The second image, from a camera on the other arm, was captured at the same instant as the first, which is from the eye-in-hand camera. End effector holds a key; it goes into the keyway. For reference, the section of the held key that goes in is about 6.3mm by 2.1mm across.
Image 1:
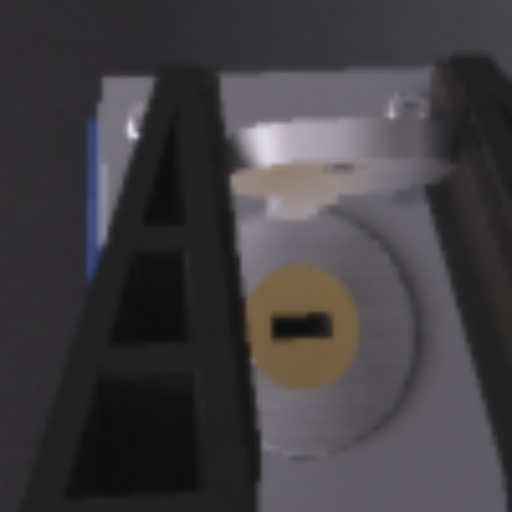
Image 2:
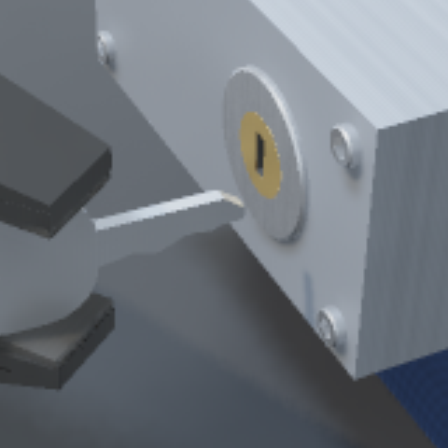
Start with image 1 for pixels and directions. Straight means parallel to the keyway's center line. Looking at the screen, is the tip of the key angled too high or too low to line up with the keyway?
Too high

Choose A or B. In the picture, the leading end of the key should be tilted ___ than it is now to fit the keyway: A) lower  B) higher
A

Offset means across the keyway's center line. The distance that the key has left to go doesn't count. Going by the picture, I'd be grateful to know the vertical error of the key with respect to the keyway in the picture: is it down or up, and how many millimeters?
Up, 10.4 mm

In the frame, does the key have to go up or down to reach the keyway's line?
It has to go down in the frame.

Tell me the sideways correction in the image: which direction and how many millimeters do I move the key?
Right, 1.3 mm

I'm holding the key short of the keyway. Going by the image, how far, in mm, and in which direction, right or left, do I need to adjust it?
1.3 mm, right

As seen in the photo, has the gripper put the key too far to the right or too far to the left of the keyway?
It has put it too far to the left.
